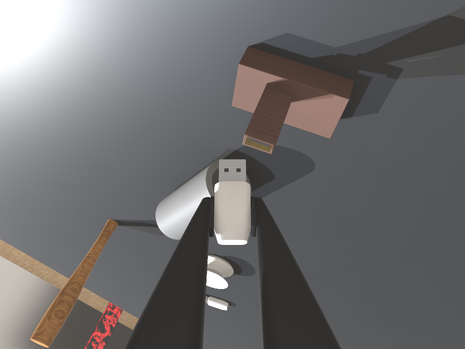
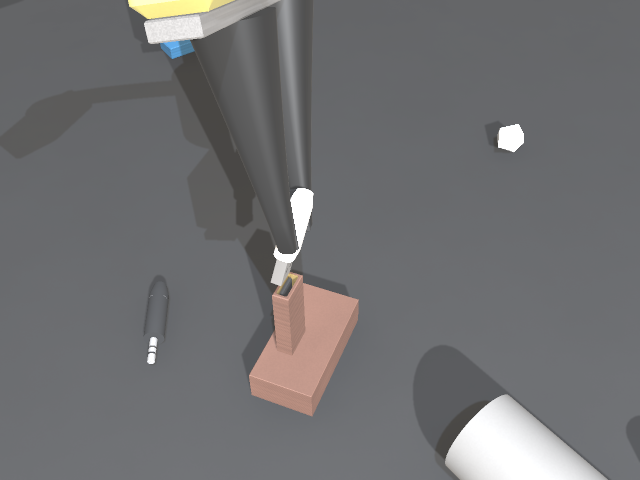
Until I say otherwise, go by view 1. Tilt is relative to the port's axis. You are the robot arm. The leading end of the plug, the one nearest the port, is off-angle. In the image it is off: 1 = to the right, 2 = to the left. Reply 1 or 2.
2

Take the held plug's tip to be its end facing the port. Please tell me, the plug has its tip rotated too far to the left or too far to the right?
Too far to the left.

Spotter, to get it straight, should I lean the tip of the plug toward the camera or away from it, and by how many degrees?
Away from the camera, 7°

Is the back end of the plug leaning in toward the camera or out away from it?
away

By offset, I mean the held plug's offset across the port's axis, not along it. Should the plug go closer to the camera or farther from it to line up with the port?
Closer

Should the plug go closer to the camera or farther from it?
Closer

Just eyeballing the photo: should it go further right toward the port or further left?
It should go further right.

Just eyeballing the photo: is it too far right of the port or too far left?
It's too far left.

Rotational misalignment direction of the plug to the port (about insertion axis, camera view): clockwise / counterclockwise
counterclockwise

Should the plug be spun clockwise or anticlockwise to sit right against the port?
clockwise

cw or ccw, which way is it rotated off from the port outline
ccw
